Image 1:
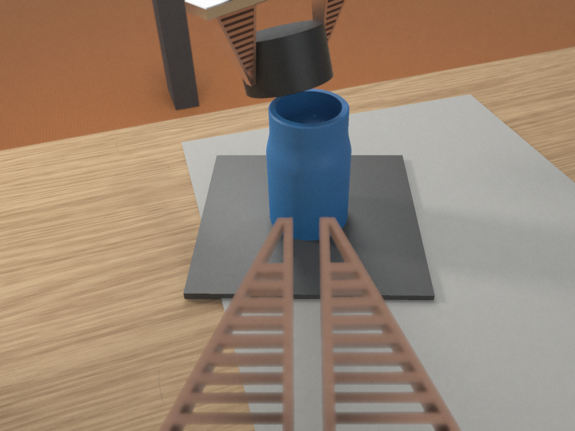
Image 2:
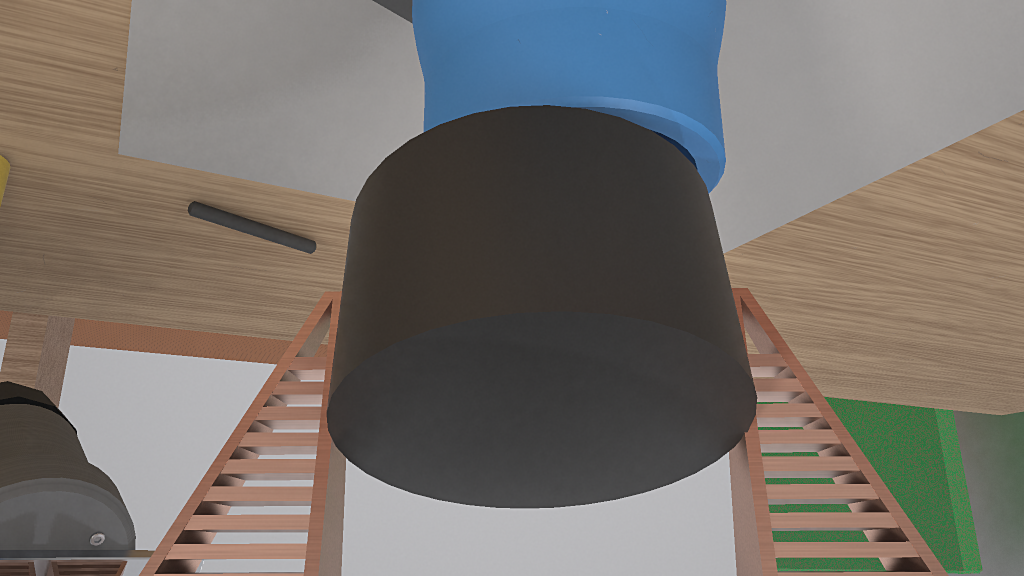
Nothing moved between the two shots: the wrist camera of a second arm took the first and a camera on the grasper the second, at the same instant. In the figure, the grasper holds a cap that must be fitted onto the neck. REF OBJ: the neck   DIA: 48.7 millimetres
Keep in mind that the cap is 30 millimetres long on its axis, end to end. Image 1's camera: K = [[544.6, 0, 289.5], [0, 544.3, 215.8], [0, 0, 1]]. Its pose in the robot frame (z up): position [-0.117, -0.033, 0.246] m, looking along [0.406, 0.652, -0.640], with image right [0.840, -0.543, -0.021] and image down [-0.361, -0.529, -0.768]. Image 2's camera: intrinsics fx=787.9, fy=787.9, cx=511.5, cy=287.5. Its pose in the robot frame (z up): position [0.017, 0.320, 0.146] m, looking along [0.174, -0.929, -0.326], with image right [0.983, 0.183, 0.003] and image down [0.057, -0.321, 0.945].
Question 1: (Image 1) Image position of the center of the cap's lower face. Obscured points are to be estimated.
[289, 84]
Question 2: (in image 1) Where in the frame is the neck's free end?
[308, 106]
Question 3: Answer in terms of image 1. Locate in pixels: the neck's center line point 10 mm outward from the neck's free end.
[308, 91]
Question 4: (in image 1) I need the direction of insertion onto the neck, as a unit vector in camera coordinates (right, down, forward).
[0.02, 0.77, 0.64]
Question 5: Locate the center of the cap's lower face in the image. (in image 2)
[531, 242]
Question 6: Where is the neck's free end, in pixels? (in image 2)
[572, 184]
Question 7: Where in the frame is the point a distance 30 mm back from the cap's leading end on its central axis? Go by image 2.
[541, 429]
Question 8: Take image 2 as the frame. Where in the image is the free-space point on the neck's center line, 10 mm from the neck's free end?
[573, 241]
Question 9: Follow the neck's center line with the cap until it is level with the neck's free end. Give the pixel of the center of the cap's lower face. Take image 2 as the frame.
[530, 158]
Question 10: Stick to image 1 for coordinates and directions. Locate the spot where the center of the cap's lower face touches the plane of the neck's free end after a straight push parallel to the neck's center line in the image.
[290, 105]
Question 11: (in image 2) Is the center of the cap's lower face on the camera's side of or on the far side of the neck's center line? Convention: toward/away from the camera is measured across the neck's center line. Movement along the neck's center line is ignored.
Camera's side
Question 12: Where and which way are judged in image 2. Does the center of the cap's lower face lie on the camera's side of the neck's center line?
Yes
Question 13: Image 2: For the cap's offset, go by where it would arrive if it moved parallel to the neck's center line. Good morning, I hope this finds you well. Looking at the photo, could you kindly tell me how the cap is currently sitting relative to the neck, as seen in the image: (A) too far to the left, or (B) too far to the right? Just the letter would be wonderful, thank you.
A
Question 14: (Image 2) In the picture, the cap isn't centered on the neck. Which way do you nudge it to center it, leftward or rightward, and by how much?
Rightward, 6.4 mm
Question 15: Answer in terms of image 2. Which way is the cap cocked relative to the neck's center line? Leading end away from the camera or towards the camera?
Away
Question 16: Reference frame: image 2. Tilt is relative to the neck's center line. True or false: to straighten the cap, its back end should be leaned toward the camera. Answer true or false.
false
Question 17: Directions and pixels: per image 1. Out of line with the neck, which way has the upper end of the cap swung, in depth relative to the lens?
Away from the lens
